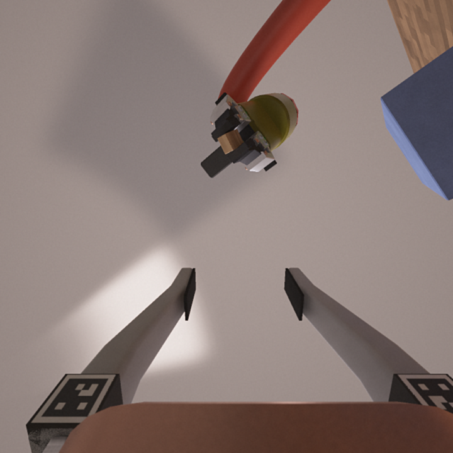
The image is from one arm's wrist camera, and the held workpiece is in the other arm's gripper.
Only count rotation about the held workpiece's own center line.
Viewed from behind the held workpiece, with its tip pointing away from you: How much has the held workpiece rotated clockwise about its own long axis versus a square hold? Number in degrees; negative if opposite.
-12
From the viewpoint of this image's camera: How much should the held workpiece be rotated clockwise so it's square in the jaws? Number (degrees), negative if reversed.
-12
